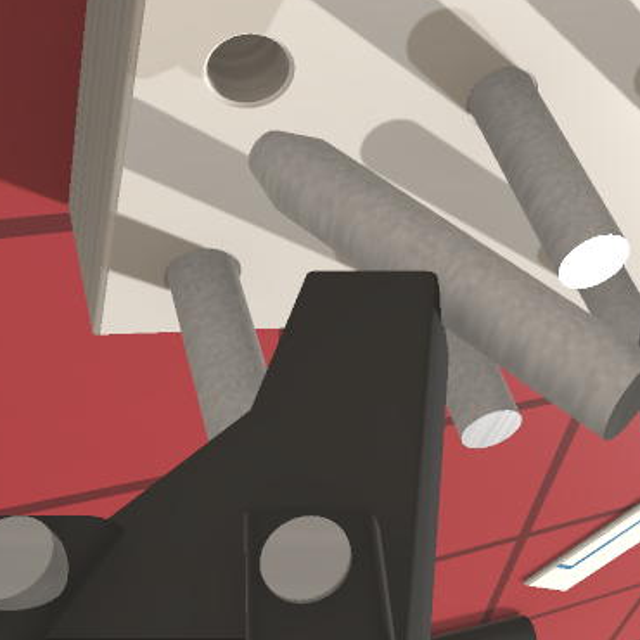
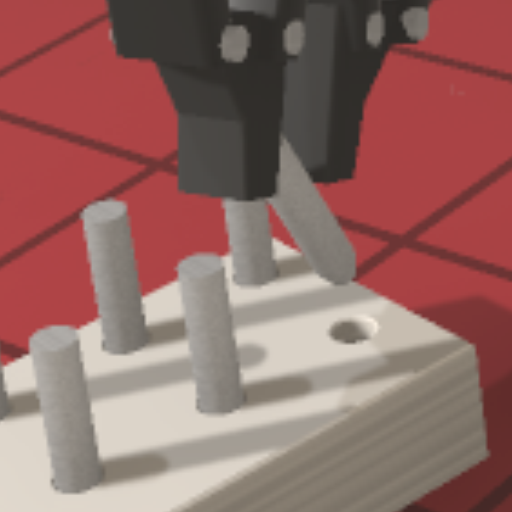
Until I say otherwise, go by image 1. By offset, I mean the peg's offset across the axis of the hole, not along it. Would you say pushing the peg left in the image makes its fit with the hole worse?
Yes
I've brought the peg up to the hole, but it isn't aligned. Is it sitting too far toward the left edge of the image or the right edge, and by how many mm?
The left edge, 0.8 mm
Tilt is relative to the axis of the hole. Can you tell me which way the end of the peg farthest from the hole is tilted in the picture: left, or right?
Right
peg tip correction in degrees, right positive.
29
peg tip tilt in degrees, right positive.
-29
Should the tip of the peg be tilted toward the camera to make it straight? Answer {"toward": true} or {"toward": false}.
{"toward": false}
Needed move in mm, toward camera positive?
0.9 mm
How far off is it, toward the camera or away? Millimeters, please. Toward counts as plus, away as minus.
-0.9 mm
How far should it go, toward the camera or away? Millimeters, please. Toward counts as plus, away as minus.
+0.9 mm
